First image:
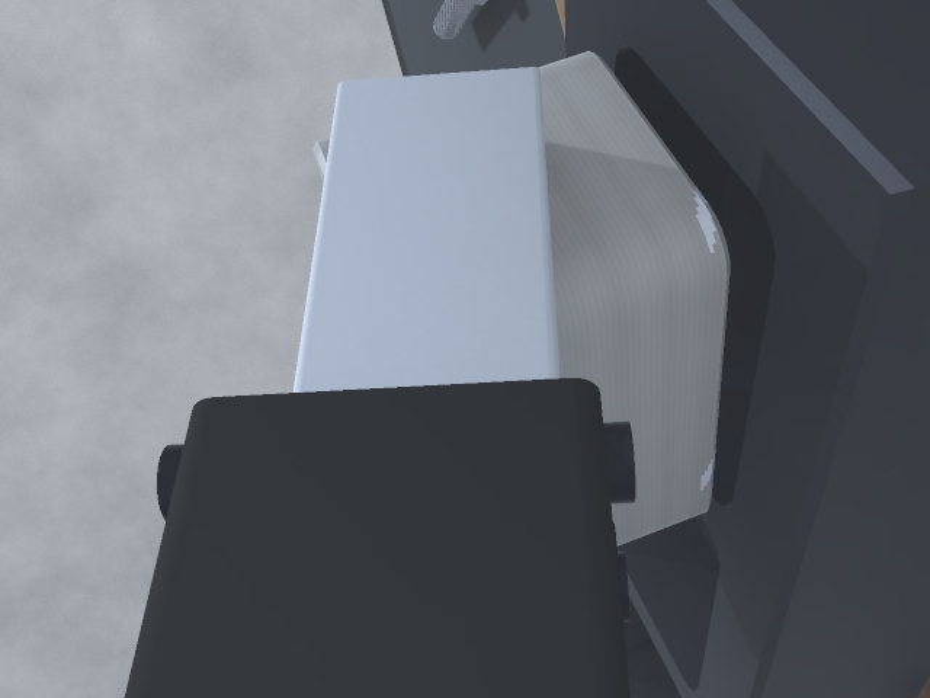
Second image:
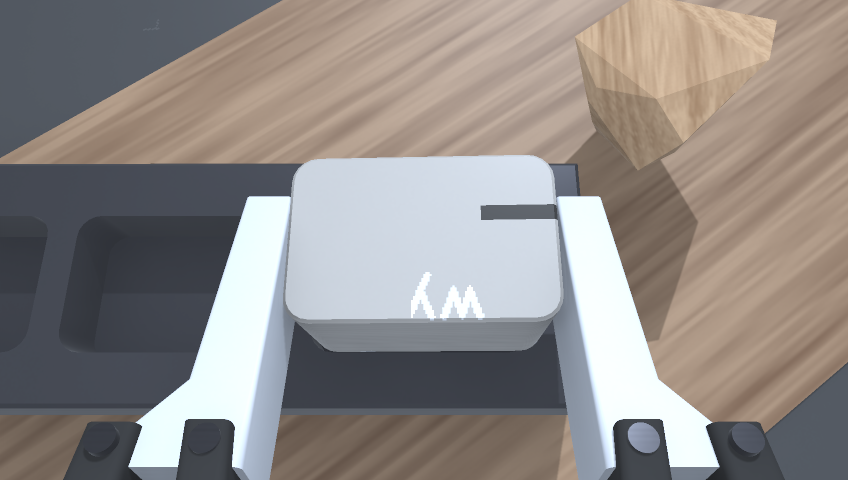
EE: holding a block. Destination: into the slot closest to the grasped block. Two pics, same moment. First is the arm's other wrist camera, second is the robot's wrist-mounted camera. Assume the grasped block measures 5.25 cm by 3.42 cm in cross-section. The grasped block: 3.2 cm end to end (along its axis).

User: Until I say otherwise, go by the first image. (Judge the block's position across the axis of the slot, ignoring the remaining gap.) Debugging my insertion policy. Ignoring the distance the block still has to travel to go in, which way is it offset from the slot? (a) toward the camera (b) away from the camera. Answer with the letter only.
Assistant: a
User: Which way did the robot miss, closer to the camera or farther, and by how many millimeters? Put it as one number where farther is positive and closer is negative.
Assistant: -1.8 mm
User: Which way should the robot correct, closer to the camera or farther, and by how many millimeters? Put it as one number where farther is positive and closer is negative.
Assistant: +1.8 mm
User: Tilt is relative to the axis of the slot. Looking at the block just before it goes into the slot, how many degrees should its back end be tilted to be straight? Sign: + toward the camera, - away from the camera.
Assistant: +3°
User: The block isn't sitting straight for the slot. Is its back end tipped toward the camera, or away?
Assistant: Away
